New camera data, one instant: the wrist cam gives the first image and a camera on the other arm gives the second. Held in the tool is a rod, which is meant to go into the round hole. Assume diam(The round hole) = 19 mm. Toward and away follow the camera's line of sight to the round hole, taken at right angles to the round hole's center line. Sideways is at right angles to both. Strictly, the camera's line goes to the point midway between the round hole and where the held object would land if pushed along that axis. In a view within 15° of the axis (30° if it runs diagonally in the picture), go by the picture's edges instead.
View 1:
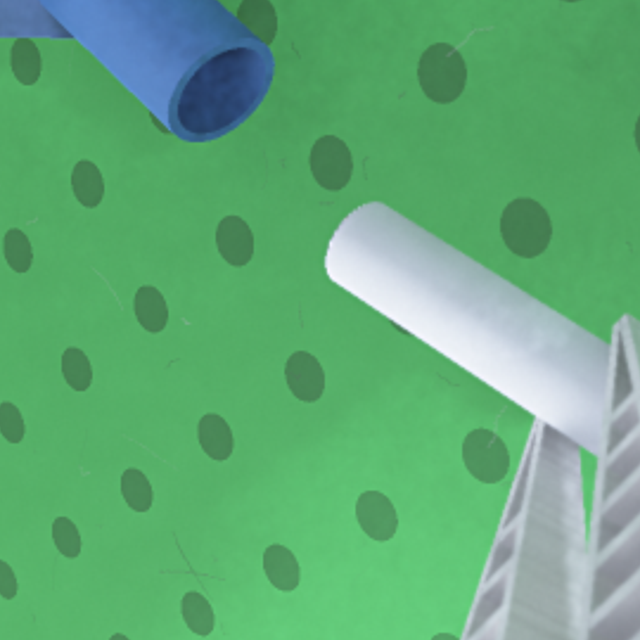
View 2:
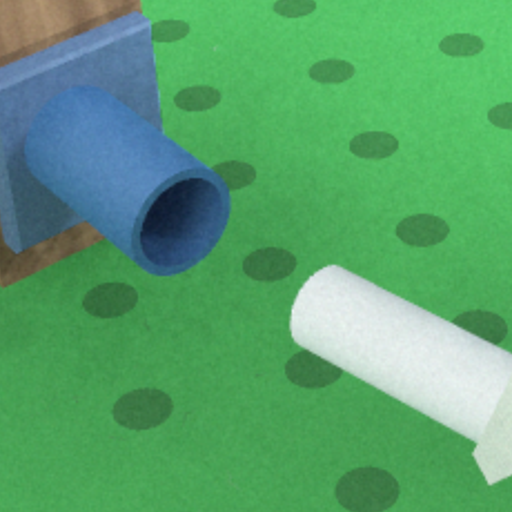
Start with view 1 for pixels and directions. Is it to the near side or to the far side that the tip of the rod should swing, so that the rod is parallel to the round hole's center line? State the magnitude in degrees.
Near side, 6°
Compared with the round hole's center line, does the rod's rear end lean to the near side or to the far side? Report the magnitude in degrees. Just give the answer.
Near side, 6°
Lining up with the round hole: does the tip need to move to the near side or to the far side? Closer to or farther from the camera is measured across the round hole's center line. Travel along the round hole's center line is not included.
Far side
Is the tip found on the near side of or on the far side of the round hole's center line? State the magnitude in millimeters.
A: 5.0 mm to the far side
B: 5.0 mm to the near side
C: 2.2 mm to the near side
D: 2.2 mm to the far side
B
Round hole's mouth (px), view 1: (222, 91)
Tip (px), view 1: (355, 240)
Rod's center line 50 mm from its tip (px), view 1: (596, 395)
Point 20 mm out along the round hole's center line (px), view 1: (294, 158)
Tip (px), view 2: (316, 304)
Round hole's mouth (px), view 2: (181, 222)
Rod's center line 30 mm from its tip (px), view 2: (454, 377)
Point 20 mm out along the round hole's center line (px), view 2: (243, 271)
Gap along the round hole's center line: 41.9 mm
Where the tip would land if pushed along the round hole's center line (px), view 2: (180, 197)
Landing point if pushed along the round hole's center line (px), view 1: (198, 91)
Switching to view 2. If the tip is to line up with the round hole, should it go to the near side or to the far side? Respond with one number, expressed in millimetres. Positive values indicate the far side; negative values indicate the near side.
4.6
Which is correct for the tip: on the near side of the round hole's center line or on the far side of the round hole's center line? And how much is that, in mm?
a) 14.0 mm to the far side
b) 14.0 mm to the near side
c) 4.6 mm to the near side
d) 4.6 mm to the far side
c
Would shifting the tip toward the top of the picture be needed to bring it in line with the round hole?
No
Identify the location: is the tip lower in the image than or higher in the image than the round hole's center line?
Higher
